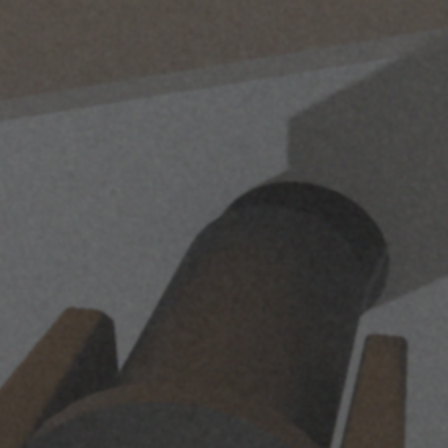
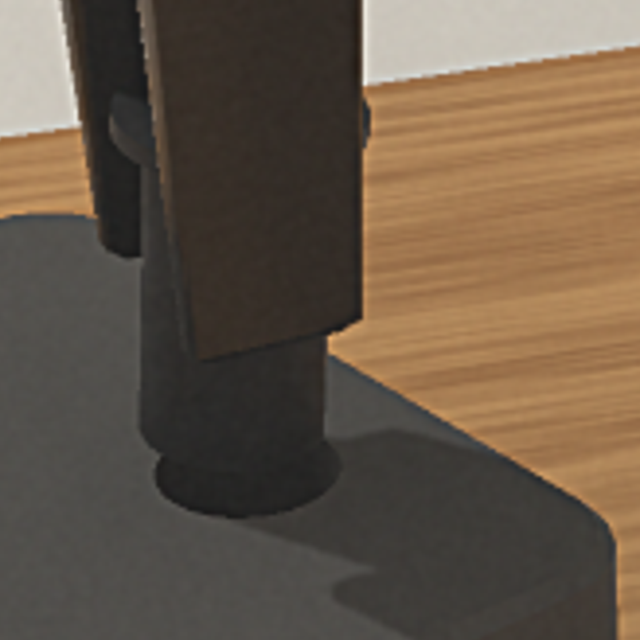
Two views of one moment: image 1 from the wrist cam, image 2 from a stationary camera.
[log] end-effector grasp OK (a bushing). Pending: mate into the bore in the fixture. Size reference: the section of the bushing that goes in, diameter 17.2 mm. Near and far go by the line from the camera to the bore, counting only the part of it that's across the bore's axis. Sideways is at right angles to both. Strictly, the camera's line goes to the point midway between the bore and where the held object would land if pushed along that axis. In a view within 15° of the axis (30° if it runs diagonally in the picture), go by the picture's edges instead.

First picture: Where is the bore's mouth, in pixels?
[300, 258]
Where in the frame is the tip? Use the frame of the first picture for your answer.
[273, 287]
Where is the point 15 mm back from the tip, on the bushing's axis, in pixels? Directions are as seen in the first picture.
[235, 384]
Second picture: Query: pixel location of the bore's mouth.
[247, 469]
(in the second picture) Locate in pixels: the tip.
[231, 426]
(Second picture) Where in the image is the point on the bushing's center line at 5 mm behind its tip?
[232, 379]
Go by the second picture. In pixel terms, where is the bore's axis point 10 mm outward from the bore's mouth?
[240, 376]
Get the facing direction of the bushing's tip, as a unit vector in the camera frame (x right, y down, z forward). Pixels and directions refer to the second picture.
[0.01, 0.89, 0.45]
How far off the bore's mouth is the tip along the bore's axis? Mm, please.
4 mm
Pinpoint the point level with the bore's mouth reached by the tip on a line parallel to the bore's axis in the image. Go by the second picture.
[234, 462]
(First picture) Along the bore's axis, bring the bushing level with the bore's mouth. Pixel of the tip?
[282, 262]
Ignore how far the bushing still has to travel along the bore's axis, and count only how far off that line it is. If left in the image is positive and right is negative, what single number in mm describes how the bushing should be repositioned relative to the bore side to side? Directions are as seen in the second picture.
-1 mm
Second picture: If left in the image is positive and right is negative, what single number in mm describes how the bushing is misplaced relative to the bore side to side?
+1 mm
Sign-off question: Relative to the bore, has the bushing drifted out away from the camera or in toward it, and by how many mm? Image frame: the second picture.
Out away from the camera, 1 mm
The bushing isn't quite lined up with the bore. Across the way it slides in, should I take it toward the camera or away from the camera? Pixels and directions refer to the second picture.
toward
